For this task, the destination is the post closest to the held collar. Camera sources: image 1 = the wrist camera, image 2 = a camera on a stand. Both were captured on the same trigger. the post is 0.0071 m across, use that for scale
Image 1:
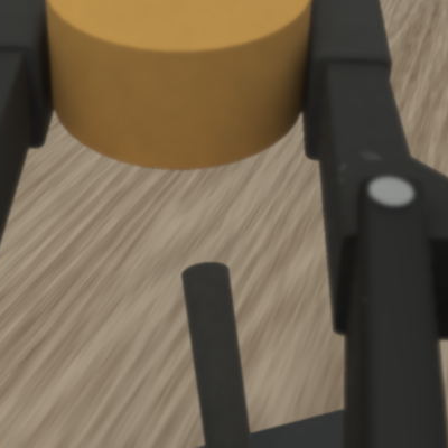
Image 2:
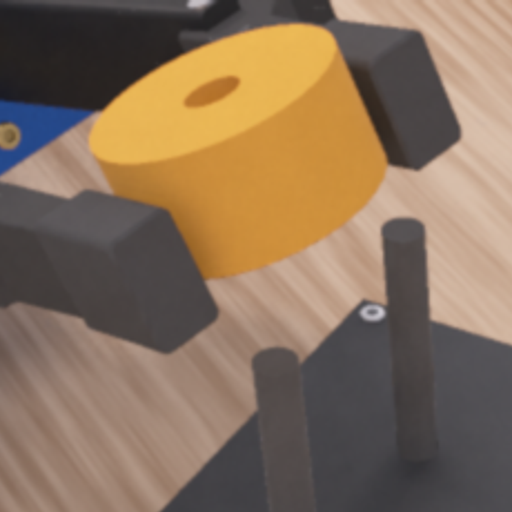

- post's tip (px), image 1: (205, 272)
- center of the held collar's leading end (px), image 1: (178, 93)
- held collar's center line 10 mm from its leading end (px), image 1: (178, 34)
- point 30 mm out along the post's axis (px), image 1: (179, 78)
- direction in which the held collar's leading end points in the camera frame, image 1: [0.00, 0.86, 0.51]
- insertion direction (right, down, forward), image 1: [0.13, 0.97, 0.20]
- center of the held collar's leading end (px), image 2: (267, 209)
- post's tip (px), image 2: (275, 361)
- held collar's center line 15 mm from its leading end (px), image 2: (222, 115)
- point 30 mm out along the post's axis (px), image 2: (255, 190)
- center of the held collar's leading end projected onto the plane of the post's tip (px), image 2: (285, 364)
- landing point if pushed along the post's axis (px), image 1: (201, 268)
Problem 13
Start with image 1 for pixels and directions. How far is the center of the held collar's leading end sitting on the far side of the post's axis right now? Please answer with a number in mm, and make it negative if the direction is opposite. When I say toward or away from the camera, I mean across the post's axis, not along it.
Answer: 1.7
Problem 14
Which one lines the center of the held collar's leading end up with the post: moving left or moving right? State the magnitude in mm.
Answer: right, 0.4 mm
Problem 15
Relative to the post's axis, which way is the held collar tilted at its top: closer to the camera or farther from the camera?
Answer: closer
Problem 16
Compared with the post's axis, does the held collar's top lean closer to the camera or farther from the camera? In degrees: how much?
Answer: closer, 19°
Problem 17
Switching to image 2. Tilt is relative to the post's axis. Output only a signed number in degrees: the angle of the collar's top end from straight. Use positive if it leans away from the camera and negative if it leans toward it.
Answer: 10
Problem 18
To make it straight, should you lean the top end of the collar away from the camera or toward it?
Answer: toward
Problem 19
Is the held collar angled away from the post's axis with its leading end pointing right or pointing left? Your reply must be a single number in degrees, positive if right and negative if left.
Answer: 18
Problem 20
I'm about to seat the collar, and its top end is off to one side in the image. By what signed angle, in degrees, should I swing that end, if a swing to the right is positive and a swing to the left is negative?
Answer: 18°
